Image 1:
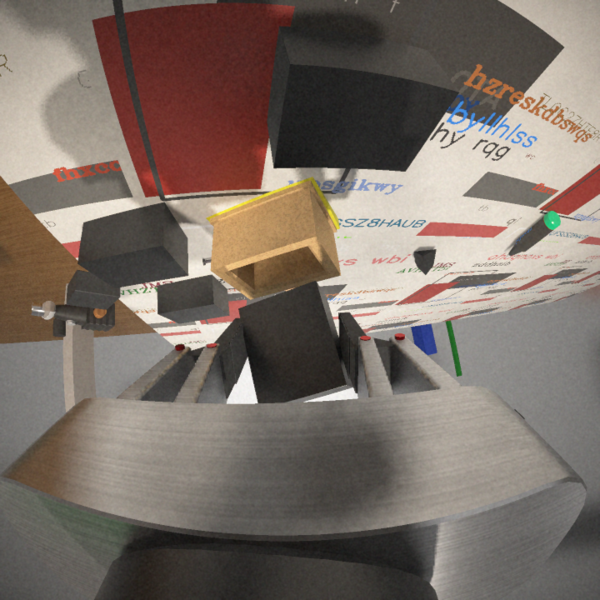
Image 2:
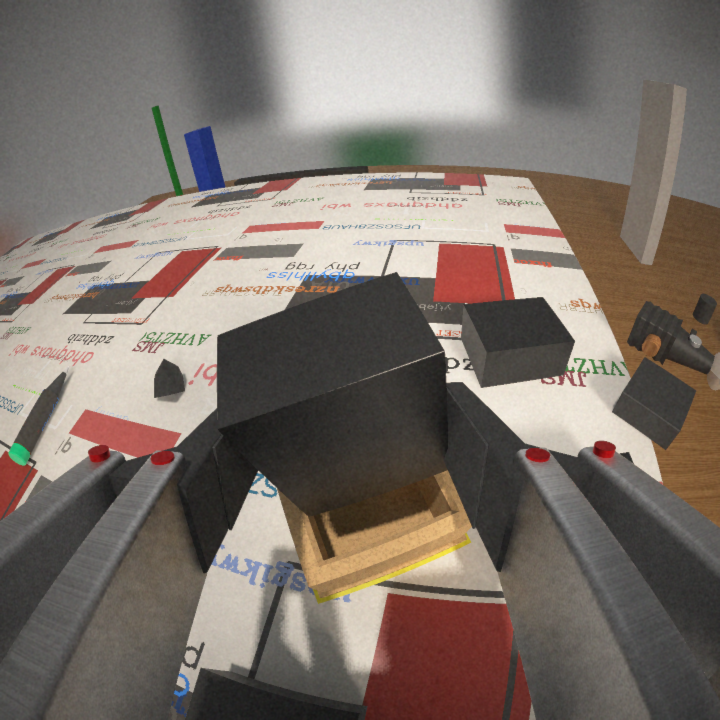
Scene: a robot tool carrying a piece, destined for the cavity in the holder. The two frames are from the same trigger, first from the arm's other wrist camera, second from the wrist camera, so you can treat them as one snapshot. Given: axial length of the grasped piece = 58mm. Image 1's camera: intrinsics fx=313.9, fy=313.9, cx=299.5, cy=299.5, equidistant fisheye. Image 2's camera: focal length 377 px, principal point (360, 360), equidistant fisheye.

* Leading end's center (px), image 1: (284, 302)
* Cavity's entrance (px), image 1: (278, 272)
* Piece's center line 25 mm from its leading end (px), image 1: (294, 342)
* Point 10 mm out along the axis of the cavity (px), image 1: (279, 287)
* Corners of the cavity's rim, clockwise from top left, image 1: (228, 272), (307, 248), (325, 273), (254, 292)
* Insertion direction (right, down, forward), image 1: [-0.08, -0.90, 0.42]
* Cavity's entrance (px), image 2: (373, 498)
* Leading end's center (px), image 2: (366, 458)
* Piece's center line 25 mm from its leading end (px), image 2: (349, 420)
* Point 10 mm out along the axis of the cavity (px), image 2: (372, 489)
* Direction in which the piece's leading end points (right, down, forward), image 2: [0.20, 0.64, 0.74]
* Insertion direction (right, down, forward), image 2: [0.04, 0.62, 0.79]
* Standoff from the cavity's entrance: 15.0 mm
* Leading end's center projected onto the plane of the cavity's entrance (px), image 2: (367, 473)
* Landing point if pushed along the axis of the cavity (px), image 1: (282, 280)
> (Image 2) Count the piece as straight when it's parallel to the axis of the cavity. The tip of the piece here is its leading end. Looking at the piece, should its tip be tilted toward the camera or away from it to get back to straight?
away
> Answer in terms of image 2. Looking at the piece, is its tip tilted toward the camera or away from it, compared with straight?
toward
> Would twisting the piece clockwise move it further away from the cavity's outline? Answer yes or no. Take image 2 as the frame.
Yes
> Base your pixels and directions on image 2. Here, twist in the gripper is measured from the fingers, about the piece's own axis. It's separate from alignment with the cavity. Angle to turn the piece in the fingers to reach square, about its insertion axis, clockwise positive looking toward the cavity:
+14°
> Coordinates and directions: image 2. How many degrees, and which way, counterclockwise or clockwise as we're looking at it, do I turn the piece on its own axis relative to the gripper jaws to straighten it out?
14 degrees clockwise
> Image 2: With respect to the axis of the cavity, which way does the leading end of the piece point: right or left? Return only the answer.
Right
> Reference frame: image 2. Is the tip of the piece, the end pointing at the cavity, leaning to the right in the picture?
Yes
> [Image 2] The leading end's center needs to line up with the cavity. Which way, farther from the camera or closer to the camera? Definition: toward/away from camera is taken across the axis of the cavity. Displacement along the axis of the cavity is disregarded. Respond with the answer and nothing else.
Closer
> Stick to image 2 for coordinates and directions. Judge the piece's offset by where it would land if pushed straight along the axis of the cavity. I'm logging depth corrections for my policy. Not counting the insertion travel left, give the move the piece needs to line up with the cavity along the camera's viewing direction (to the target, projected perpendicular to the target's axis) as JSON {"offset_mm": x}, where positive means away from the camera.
{"offset_mm": -9.7}
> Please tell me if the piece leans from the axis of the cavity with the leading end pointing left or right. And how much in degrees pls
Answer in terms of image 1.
9° left
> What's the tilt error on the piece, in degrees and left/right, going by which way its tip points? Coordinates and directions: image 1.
9° left
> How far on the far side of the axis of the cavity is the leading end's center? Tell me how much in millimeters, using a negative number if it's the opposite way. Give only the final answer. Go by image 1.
+9.5
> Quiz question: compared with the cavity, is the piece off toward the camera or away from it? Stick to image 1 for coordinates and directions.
Away from it
